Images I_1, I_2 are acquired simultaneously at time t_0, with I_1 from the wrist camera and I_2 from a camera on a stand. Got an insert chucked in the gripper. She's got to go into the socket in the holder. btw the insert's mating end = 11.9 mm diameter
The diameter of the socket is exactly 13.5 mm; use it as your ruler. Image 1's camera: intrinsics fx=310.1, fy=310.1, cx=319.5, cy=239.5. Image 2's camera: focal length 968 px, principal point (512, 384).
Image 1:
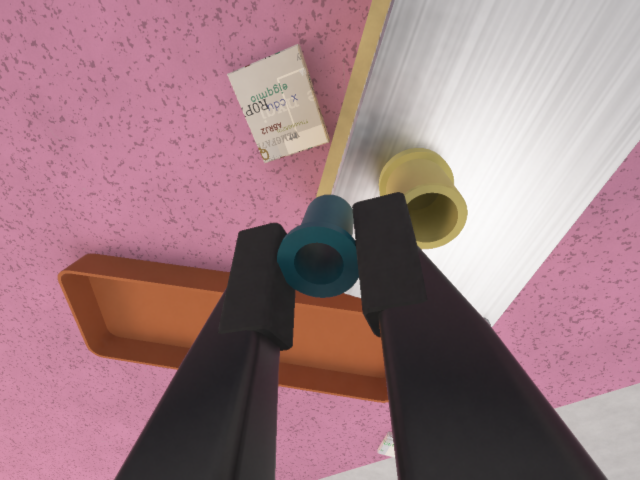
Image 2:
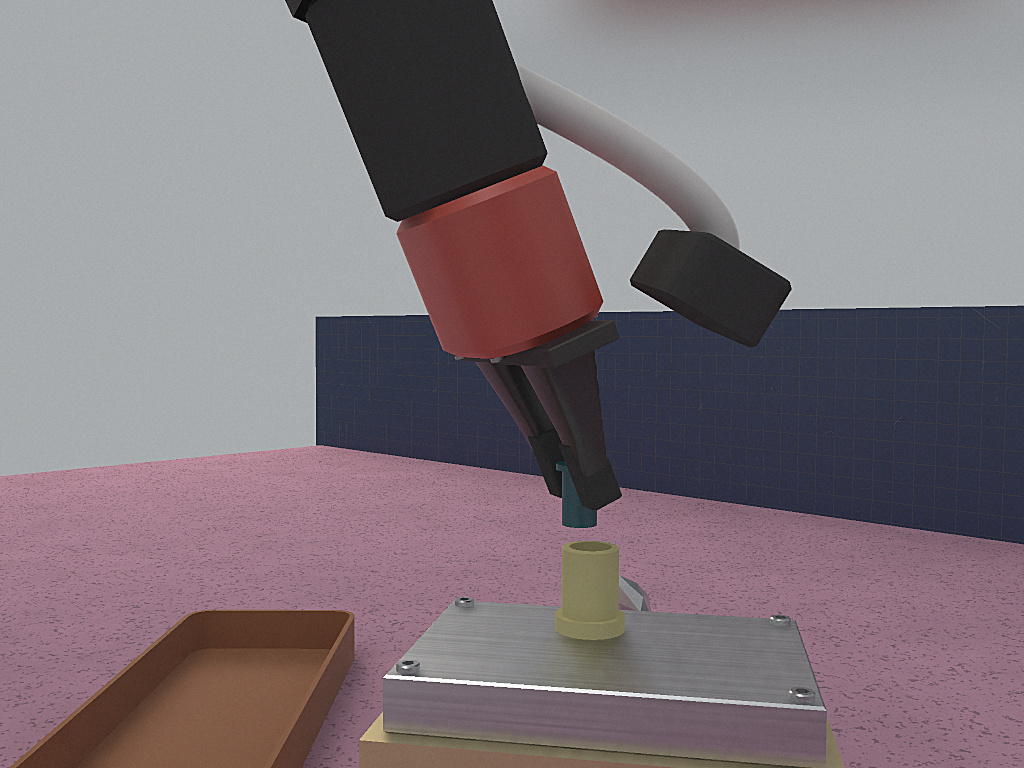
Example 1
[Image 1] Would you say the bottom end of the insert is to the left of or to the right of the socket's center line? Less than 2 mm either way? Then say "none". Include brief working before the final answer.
Leading end at (329, 217), socket at (428, 218)
Gap along the axis ≈ 2.2 mm
Pushed straight in, it lands at (330, 213)
Its miss has a component of 97.4 px to the left
Scale that way ≈ 4.09 px/mm
Offset = 97.4 / 4.09 = 23.8 mm
Final answer: Left
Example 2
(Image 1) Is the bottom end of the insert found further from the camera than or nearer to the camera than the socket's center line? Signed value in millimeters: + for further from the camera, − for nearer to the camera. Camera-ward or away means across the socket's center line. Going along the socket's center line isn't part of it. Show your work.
Image 1: leading end at (329, 217), socket at (428, 218)
Image 2: leading end at (579, 524), socket at (590, 546)
Let g be the gap along the axis, d the offset away from image 1's camera, and s the offset to the right in image 1
s ≈ -23.8 mm
In image 1 it looks -9.4 mm out along the axis: 0.46 g + 0.84 d + 0.28 s = -9.4
In image 2 it looks 7.3 mm out along the axis: 0.98 g - 0.07 d - 0.2 s = 7.3
Solving: g = 2.3 mm, d = -4.5 mm
Final answer: -4.5
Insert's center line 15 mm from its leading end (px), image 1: (322, 248)
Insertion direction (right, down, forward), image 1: [0.12, -0.49, 0.86]
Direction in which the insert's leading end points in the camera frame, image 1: [0.13, -0.49, 0.86]
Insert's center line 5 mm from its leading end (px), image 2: (579, 510)
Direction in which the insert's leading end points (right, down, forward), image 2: [0.00, 1.00, 0.05]
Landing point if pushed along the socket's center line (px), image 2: (579, 531)
